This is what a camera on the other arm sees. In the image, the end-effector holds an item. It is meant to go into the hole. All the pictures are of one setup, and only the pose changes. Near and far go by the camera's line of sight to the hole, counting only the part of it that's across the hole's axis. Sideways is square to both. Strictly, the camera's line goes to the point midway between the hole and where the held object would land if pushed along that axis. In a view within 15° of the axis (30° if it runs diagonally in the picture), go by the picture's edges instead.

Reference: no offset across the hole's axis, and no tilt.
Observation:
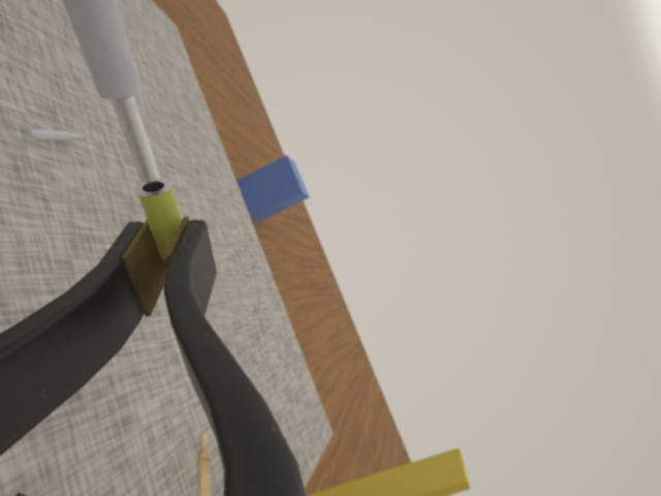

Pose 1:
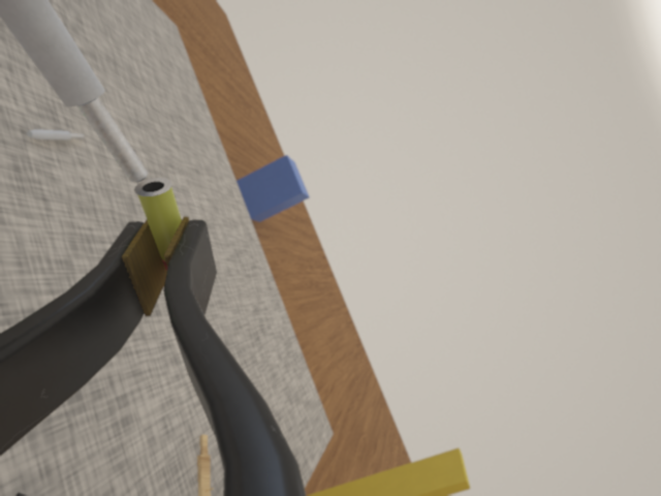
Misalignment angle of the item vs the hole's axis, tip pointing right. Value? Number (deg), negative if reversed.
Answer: 13
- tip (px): (140, 178)
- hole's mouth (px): (153, 186)

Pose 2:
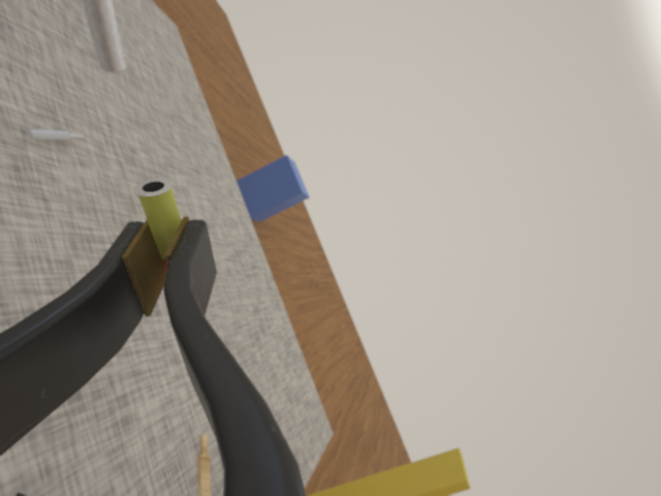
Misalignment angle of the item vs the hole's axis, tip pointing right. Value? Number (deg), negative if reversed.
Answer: -5
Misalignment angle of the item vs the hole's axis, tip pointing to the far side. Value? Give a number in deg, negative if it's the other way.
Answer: 9
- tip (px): (113, 69)
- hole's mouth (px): (153, 186)

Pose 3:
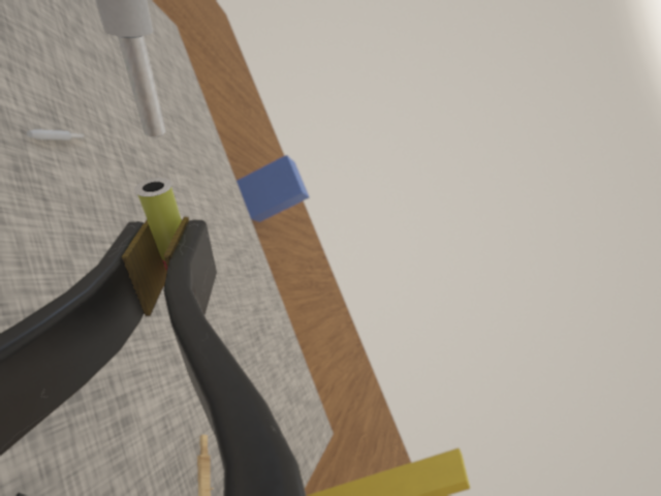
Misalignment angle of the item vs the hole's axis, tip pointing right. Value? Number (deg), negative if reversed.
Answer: -2
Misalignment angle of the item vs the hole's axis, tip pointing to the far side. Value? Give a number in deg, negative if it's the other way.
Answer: 4
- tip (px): (155, 134)
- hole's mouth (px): (153, 186)

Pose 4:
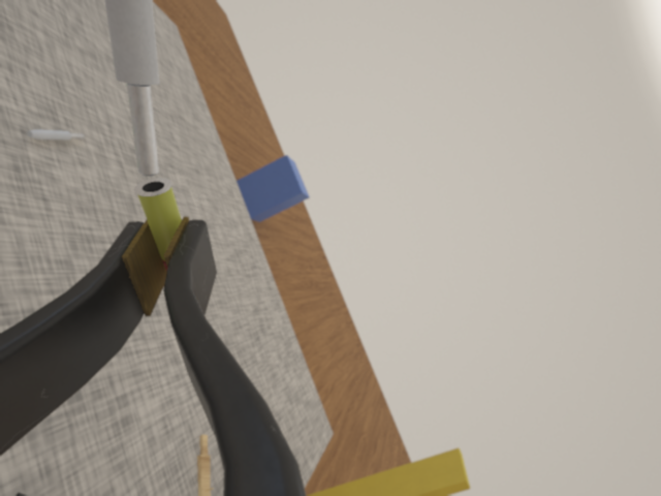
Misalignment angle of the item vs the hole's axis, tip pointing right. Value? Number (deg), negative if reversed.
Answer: -11
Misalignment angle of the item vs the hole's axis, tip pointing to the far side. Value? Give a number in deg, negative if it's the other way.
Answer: -6
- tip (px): (149, 173)
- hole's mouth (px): (153, 186)

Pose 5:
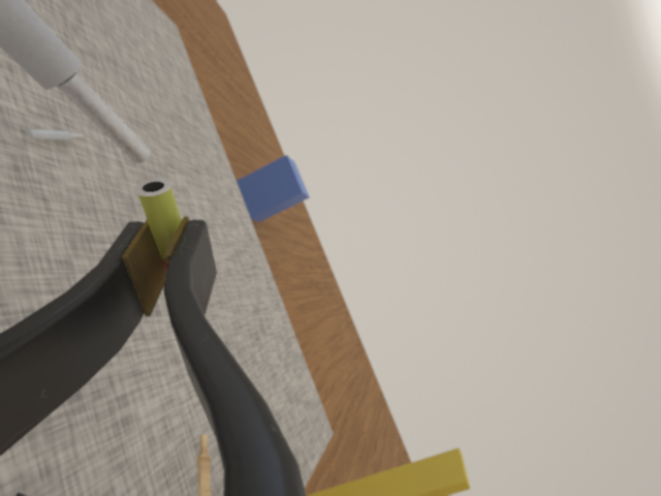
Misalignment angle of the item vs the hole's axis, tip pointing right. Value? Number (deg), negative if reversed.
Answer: 25
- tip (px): (144, 158)
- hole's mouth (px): (153, 186)

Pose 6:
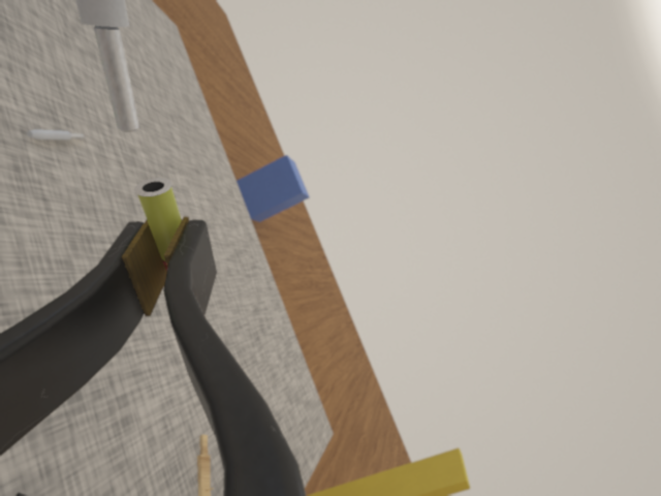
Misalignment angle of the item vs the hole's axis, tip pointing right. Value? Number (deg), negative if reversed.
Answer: -7
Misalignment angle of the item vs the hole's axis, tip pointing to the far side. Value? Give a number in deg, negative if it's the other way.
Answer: -4
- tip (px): (129, 130)
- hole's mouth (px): (153, 186)

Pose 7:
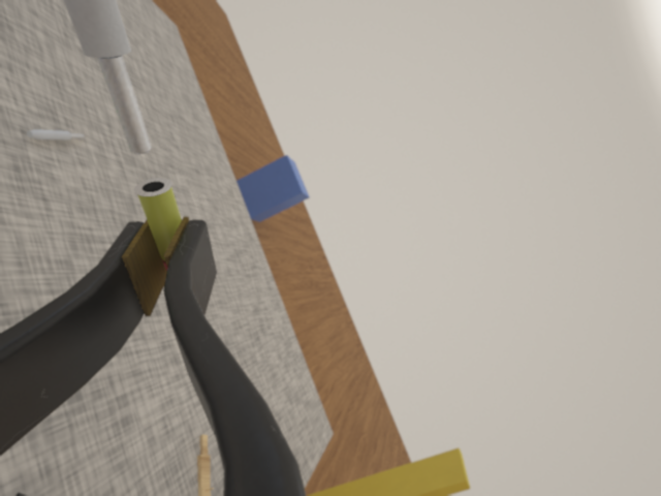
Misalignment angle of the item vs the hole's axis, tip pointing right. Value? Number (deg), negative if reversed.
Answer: 0
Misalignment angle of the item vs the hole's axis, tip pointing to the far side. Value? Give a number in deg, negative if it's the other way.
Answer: 0
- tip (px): (142, 151)
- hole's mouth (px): (153, 186)
